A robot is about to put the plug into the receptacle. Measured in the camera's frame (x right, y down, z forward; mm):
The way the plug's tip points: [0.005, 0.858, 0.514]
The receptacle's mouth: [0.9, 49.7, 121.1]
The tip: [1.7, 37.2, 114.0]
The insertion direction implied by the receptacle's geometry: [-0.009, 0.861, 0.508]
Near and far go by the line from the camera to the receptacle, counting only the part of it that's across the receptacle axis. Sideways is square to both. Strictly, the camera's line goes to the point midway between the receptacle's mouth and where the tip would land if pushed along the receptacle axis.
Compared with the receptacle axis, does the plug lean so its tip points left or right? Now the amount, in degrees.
Right, 1 deg
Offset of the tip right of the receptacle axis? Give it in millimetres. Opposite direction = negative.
0.6
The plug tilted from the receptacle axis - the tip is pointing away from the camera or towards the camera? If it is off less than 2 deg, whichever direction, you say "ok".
ok
